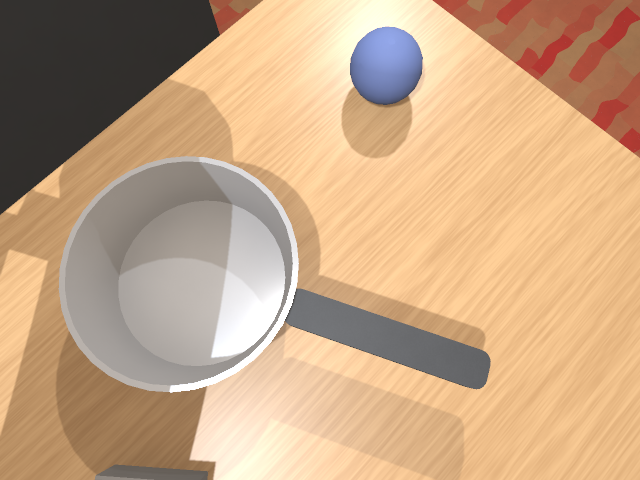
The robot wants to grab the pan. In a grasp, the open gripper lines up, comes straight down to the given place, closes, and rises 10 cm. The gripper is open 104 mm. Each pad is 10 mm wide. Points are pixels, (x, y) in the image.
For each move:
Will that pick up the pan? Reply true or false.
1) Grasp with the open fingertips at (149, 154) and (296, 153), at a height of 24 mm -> false
